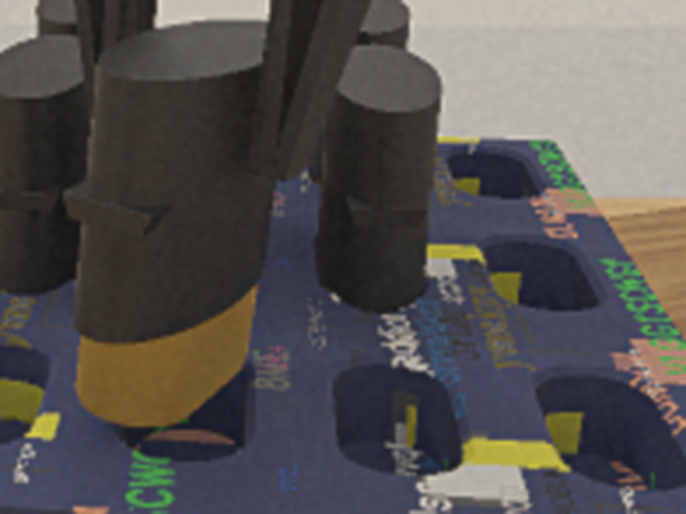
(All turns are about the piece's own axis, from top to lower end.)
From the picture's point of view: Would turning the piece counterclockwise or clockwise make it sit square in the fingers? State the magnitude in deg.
clockwise, 6°
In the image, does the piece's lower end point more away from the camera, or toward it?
away
